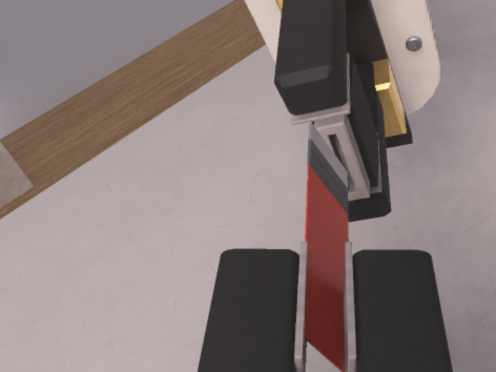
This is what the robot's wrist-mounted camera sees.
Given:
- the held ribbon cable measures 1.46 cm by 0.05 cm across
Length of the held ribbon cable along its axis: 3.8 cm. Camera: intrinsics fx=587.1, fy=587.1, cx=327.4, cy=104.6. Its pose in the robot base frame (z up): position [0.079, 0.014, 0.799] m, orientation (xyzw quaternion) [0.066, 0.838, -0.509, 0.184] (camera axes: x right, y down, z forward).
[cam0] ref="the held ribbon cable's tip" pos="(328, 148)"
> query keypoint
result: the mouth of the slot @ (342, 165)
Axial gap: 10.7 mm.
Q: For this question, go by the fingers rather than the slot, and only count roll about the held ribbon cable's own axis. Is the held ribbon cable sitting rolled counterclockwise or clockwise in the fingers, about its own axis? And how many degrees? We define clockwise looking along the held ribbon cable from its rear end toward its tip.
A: counterclockwise, 27°
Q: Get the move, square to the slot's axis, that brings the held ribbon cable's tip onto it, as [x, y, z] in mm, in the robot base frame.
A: [2.8, -1.1, -12.3]
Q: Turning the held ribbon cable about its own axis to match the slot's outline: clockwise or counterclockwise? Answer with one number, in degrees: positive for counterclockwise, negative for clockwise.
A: -9
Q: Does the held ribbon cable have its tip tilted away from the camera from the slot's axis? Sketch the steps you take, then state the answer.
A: Tip at (328, 148)
30 mm back along its center line: (328, 300)
If it were straight, that would be at (313, 280)
The difference has a component of 21.5 px away from the camera
At about 4.67 px/mm, that's 21.5 / 4.67 = 4.6 mm
Its rear end leans asin(4.6 / 30) = 9° that way, so its tip points toward the camera
Final answer: no
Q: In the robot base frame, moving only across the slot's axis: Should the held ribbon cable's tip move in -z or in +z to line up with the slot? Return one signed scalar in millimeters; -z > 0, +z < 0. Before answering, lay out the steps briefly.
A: Move right ≈ 2.9 mm, along [-0.90, -0.01, -0.44]
Move away from the camera ≈ 12.4 mm, along [0.44, -0.09, -0.89]
z: 2.9 × -0.44 + 12.4 × -0.89 = -12.3 mm
Final answer: 12.3
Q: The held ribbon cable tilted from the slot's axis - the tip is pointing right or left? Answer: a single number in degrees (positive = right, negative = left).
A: -4
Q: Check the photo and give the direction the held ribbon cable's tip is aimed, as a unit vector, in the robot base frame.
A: [-0.03, -0.97, 0.25]
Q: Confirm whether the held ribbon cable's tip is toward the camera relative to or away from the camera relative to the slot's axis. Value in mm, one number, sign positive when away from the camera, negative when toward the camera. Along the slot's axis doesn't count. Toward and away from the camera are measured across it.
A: -12.4
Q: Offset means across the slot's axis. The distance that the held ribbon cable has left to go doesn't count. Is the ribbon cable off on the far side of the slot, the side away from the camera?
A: No
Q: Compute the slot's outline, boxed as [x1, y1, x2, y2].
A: [327, 134, 356, 193]
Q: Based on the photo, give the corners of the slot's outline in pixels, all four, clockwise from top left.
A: (327, 136), (335, 134), (356, 192), (348, 193)
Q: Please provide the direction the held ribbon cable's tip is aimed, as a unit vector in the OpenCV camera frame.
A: [0.00, -0.68, 0.74]
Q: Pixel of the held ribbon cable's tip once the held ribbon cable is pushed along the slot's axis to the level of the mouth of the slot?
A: (332, 115)
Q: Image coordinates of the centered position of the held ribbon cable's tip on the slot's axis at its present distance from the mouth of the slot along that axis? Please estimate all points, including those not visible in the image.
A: (339, 200)
